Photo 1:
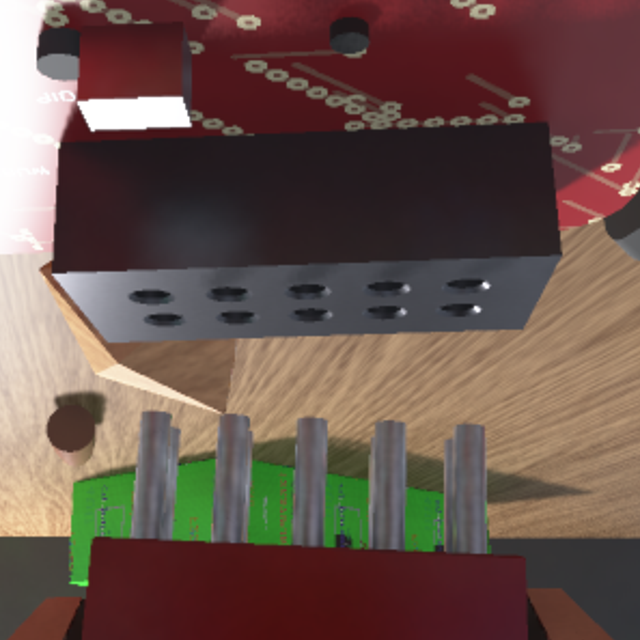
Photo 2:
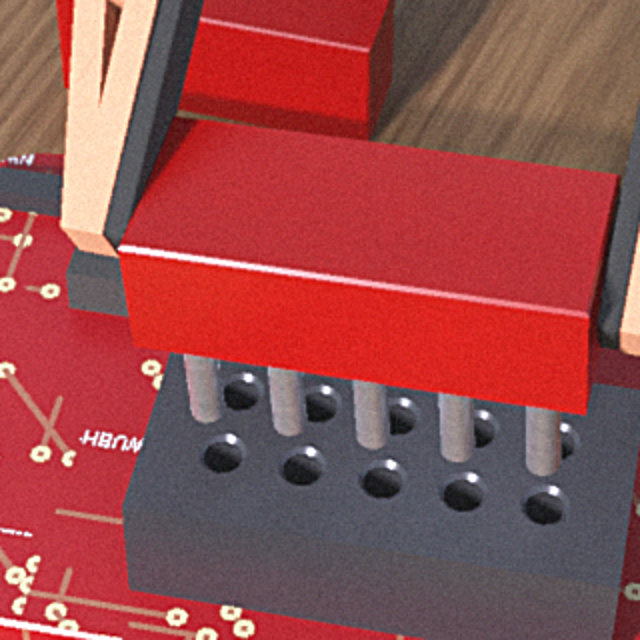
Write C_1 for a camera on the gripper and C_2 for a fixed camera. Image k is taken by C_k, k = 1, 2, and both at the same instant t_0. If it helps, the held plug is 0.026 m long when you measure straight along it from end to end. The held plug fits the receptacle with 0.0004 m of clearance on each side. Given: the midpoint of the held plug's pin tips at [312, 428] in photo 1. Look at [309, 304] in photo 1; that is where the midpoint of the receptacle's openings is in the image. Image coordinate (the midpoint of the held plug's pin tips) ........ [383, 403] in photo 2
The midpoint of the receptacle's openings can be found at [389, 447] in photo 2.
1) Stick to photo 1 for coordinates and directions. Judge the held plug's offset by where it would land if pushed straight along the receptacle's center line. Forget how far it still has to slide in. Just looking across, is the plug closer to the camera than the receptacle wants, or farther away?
farther away

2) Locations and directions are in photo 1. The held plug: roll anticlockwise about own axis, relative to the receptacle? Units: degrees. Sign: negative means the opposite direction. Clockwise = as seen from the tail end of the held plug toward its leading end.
-3

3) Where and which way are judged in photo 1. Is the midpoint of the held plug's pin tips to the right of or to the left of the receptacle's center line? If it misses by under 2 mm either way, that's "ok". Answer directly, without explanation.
ok

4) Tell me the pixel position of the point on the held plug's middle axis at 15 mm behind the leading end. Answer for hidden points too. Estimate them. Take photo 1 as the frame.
[306, 574]

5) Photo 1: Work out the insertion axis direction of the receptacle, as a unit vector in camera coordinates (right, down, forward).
[-0.02, -0.95, 0.31]

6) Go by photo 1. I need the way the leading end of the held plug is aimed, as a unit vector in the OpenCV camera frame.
[0.05, -0.95, 0.31]

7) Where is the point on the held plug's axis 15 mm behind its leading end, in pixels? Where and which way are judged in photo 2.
[376, 296]

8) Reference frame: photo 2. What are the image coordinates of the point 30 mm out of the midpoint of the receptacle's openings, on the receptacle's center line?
[397, 241]

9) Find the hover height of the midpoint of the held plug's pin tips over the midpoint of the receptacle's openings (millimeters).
12.3

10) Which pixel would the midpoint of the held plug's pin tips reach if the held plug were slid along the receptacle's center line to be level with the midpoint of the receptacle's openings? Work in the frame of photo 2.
[380, 482]

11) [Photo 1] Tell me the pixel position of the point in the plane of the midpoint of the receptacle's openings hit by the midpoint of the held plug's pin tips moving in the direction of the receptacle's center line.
[309, 316]

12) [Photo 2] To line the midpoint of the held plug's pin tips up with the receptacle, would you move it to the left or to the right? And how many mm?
0.8 mm right

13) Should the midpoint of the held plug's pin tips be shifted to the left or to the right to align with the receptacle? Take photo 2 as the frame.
Right
